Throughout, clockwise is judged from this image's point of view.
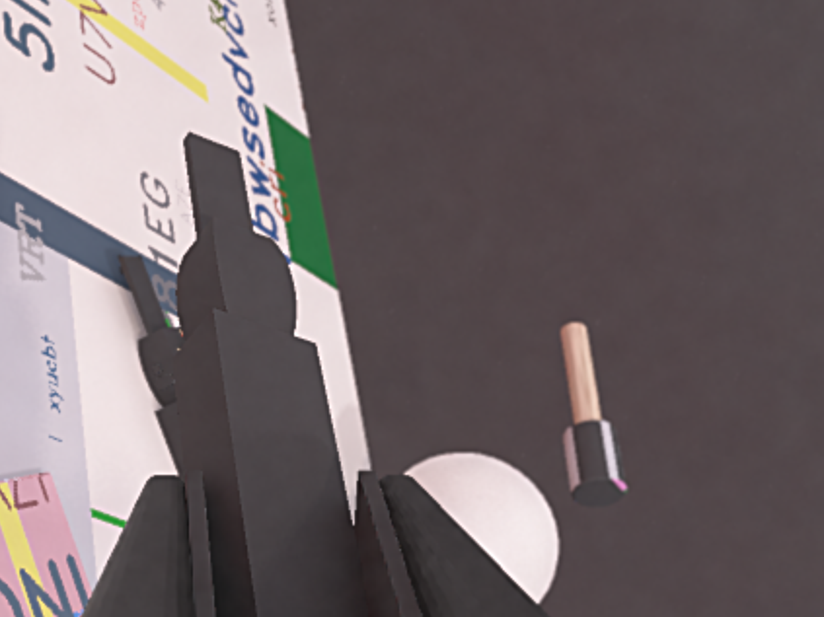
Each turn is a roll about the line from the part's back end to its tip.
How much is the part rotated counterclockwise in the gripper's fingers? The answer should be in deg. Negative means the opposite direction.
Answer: -29
